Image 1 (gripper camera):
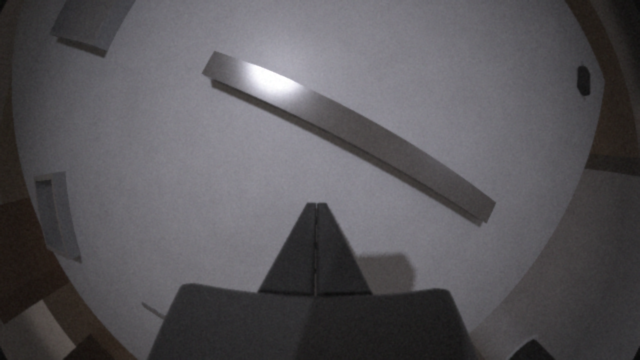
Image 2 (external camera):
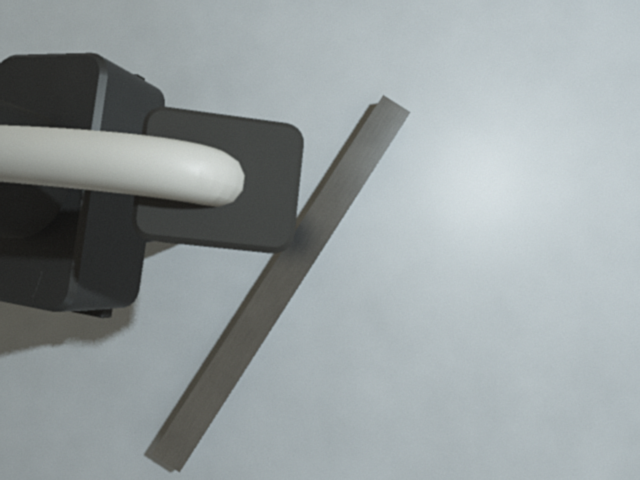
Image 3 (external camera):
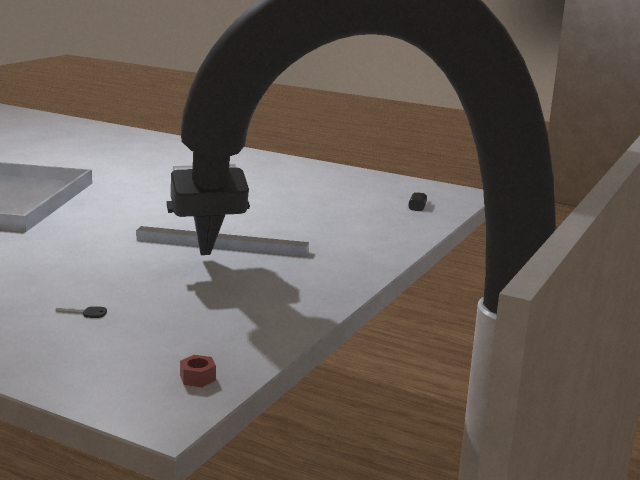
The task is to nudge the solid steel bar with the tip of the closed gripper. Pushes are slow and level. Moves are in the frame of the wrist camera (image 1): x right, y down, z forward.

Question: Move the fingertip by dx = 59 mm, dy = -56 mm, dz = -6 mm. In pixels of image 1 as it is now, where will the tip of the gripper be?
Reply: (406, 122)

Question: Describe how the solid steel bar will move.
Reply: It slides, and turns counterclockwise by about 15° (seen from above).
